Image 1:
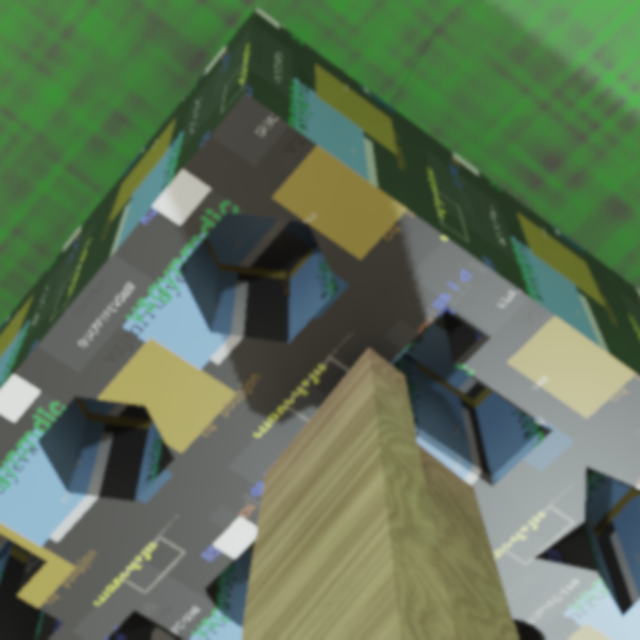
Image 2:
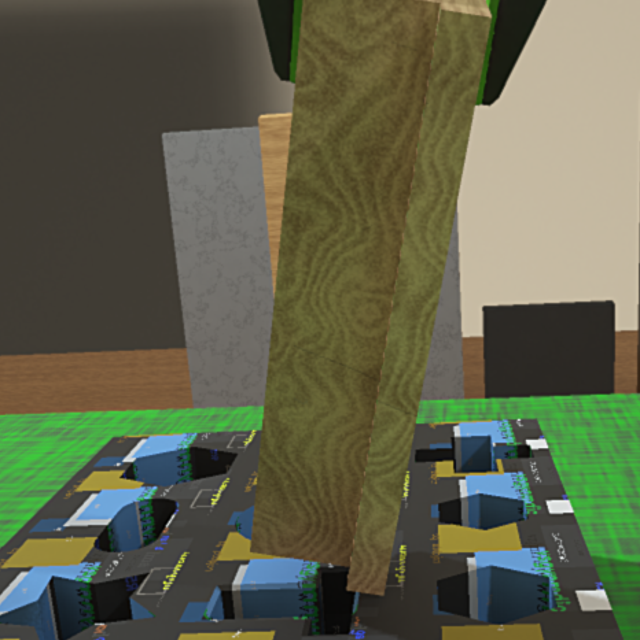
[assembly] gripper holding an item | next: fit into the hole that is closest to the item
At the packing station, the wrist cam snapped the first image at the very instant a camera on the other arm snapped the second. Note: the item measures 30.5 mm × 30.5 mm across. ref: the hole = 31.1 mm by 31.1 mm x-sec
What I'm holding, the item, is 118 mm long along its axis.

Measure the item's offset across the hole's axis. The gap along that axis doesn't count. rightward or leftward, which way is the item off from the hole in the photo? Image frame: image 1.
leftward
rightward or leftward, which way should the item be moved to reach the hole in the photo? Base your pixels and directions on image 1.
rightward
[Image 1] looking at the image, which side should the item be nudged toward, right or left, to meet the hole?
right
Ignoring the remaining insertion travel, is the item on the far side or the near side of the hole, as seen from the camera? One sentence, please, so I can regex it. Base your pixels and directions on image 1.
It is on the far side.
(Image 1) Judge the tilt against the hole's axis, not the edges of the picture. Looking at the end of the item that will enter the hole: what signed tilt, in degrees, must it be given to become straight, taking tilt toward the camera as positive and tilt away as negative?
18°
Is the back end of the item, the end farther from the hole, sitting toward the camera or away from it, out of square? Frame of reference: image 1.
Toward the camera
